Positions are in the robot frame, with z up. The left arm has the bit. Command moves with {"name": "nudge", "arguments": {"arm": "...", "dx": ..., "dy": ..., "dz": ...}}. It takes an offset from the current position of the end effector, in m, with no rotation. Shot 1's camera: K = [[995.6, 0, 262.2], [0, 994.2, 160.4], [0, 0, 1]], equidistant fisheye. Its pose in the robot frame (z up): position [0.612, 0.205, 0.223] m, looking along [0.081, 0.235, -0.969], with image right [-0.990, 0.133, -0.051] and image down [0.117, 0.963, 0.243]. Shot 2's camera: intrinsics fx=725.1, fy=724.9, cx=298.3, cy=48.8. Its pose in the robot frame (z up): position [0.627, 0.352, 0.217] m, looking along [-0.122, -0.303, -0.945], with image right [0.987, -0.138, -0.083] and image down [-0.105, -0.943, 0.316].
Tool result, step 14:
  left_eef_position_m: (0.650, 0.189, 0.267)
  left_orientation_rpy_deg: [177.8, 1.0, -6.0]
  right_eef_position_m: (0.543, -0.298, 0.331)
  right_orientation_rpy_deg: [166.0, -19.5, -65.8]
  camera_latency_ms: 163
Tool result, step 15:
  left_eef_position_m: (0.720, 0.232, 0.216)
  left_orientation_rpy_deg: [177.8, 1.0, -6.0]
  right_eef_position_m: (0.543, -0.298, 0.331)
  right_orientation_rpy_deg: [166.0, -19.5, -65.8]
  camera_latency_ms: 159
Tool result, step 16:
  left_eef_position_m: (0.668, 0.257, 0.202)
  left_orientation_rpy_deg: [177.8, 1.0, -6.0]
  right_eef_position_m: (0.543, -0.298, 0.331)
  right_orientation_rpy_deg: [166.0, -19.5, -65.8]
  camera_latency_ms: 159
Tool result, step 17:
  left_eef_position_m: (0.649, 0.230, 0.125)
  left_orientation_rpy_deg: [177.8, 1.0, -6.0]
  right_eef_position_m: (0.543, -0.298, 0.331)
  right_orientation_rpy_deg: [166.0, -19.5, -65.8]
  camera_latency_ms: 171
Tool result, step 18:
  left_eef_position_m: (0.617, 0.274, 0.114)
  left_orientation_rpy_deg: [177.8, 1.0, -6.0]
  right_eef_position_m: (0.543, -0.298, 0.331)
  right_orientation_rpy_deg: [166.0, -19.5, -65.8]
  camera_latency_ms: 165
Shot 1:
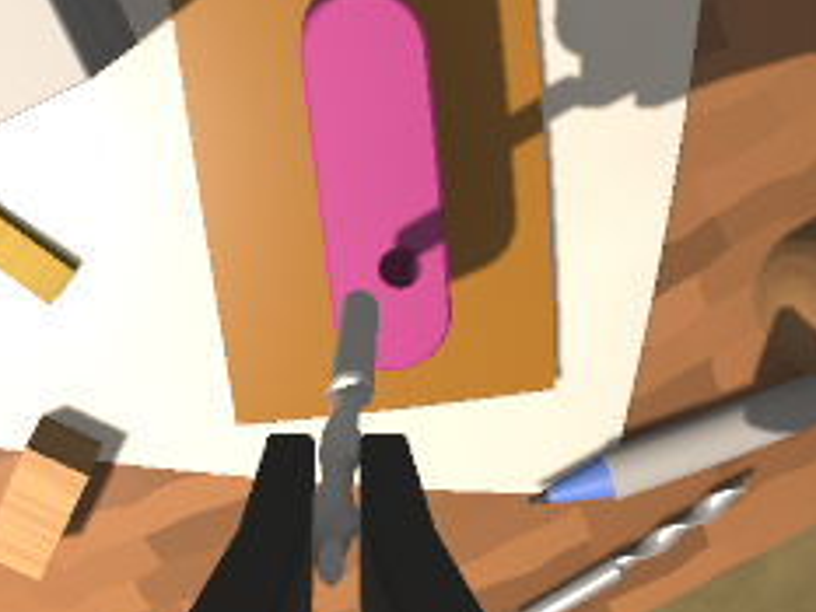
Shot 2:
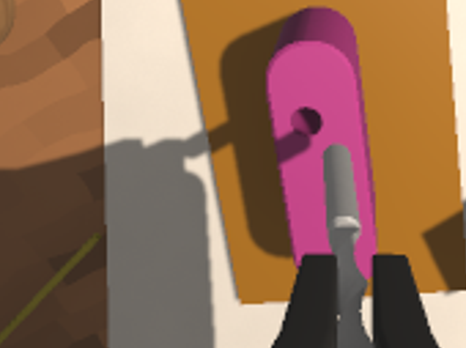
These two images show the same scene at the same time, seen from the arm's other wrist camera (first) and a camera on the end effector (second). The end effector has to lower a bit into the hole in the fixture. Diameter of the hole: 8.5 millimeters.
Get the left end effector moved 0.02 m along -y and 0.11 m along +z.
{"name": "nudge", "arguments": {"arm": "left", "dx": 0.000, "dy": -0.020, "dz": 0.110}}
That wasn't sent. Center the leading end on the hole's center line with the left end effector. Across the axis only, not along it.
{"name": "nudge", "arguments": {"arm": "left", "dx": -0.009, "dy": 0.001, "dz": 0.000}}
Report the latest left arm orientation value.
[177.8, 1.0, -6.0]
